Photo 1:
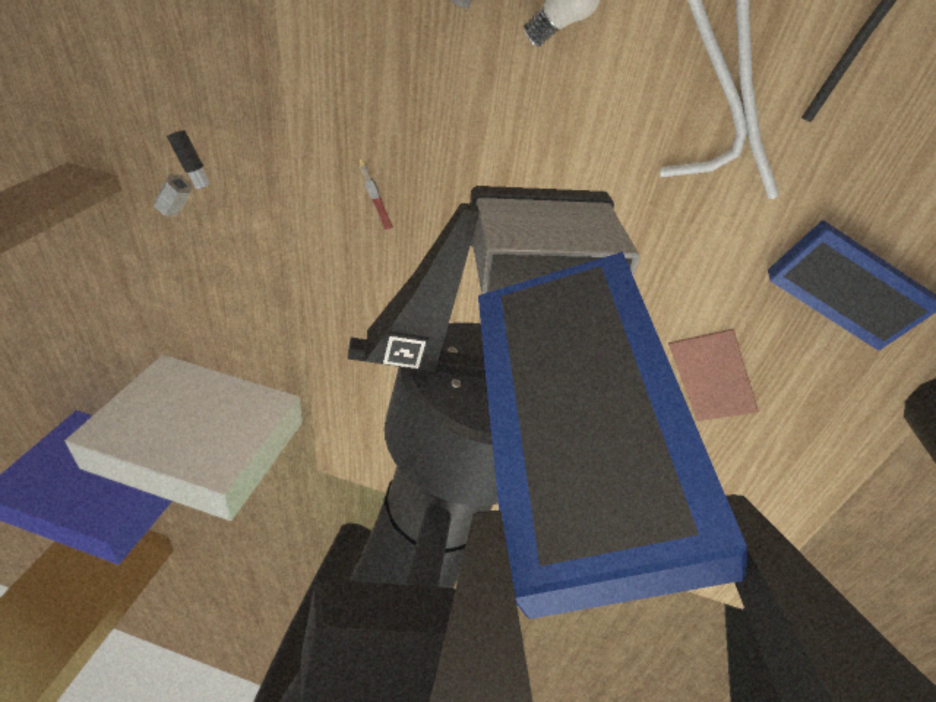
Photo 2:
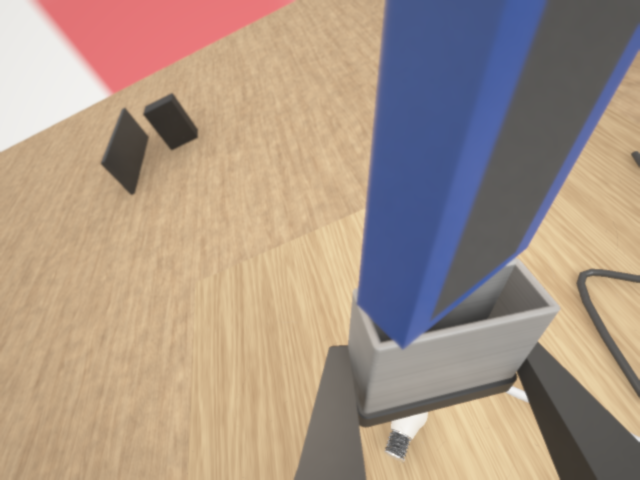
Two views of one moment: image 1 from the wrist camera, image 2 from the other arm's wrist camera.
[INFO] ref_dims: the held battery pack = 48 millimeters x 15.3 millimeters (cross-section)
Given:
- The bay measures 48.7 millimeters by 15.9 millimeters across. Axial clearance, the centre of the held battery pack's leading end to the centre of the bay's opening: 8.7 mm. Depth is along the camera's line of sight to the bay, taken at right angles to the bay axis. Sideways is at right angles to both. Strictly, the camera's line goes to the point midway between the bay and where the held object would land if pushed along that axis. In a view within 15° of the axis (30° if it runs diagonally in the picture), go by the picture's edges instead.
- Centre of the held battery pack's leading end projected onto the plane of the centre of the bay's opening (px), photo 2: [438, 298]
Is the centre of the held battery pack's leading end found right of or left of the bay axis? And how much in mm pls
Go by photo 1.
4 mm left
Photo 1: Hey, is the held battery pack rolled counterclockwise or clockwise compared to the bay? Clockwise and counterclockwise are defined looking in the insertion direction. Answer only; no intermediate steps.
Counterclockwise
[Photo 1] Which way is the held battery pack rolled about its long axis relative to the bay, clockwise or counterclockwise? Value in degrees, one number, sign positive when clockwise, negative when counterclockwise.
-24.3
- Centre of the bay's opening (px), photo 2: [454, 298]
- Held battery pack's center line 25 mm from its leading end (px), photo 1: [566, 340]
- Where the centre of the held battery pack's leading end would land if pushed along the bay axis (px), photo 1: [548, 274]
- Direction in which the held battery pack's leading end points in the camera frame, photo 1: [-0.05, -0.71, 0.71]
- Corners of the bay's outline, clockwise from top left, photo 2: [361, 292], [516, 262], [551, 304], [380, 341]
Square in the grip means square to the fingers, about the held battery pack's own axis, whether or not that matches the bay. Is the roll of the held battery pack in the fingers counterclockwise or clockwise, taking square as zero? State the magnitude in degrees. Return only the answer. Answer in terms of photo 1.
20.5 deg counterclockwise
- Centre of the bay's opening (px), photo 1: [560, 277]
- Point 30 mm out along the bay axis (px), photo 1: [580, 332]
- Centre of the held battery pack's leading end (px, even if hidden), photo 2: [445, 277]
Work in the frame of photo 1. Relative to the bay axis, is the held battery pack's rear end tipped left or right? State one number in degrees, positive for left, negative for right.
3.1
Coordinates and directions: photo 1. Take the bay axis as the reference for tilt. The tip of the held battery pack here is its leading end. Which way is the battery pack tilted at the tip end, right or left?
Right
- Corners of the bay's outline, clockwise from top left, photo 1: [493, 255], [633, 259], [621, 297], [488, 294]
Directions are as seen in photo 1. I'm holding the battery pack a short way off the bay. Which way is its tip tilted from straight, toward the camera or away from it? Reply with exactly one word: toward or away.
toward
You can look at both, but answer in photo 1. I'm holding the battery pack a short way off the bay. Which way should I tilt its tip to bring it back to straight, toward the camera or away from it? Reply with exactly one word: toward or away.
away
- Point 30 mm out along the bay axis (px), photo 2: [487, 213]
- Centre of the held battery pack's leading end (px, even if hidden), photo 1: [553, 289]
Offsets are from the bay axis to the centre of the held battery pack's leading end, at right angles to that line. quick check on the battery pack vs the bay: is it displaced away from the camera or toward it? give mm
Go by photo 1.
toward the camera, 3 mm
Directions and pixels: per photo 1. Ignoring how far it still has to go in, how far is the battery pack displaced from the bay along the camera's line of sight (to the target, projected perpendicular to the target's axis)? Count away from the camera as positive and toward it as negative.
-3 mm
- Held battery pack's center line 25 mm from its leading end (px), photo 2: [472, 204]
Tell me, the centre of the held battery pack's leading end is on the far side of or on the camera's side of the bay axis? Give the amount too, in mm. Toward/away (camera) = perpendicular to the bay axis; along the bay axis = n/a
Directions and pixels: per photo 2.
2 mm to the camera's side
